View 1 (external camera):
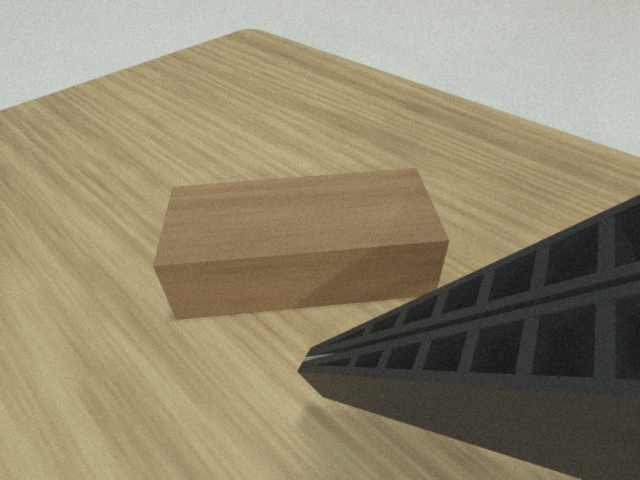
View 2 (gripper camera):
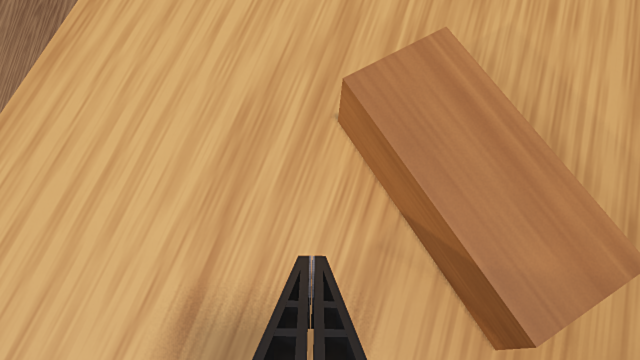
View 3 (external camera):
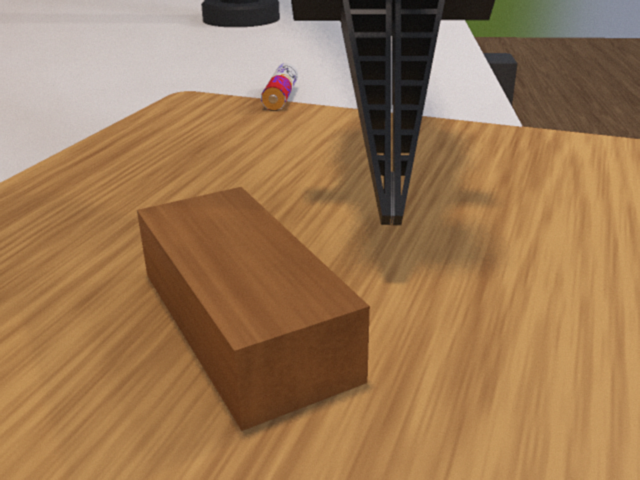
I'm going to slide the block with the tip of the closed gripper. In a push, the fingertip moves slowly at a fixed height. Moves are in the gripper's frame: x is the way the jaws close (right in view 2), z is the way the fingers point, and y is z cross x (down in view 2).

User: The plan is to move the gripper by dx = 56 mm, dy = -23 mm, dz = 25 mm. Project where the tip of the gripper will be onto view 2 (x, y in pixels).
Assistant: (475, 174)

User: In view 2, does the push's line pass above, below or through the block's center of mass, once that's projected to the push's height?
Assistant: Through it

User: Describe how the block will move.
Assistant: It slides along with almost no turn.
